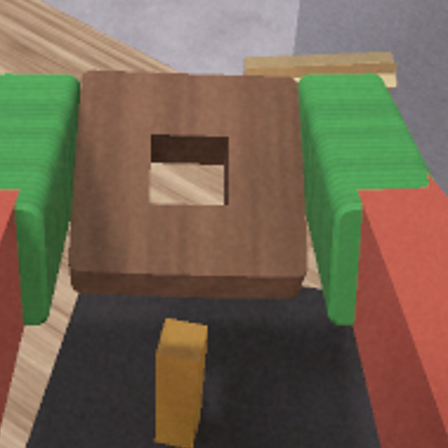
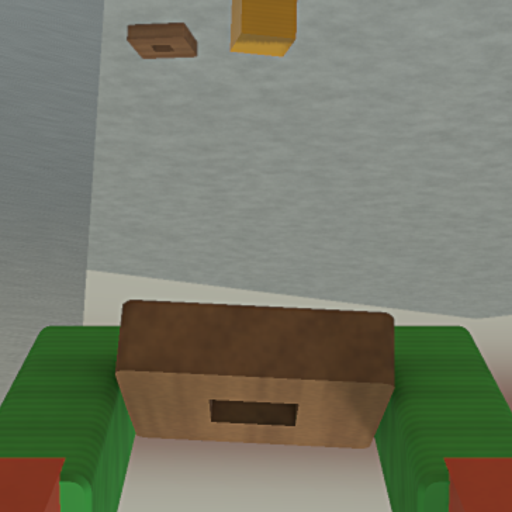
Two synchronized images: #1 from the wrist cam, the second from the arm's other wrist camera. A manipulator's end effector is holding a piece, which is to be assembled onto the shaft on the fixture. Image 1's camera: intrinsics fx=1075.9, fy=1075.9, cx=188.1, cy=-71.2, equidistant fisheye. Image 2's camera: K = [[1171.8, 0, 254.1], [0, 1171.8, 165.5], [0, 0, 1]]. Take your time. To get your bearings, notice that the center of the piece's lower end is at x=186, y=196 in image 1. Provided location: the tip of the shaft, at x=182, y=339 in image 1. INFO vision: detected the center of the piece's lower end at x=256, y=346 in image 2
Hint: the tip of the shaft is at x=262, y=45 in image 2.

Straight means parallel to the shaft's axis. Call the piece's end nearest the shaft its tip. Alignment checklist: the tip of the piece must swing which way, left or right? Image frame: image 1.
right
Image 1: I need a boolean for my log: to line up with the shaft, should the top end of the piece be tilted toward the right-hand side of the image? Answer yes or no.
no
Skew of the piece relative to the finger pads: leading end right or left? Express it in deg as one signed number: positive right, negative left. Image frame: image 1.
-3
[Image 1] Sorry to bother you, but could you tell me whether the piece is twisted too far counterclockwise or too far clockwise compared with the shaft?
Counterclockwise
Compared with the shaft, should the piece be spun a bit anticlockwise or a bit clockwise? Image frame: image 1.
clockwise
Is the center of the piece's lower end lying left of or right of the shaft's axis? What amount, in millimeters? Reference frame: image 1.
left, 0.3 mm
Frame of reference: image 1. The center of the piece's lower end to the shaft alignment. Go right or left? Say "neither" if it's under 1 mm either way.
neither
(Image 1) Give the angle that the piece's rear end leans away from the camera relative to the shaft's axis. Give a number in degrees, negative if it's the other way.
-12
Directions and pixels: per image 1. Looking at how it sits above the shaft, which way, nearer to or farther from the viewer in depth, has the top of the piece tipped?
Toward the viewer
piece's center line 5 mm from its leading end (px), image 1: x=188, y=177
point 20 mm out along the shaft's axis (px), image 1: x=186, y=258
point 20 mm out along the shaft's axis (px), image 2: x=257, y=224
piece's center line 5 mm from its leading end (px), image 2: x=254, y=394
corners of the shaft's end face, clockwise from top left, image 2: x=240, y=33, x=296, y=38, x=283, y=57, x=229, y=51
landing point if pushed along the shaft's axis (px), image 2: x=265, y=45
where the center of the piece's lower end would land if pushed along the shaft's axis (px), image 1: x=179, y=340
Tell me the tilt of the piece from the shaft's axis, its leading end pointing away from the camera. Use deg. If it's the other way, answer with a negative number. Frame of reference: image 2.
12
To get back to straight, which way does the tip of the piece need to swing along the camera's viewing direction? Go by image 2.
Toward the camera
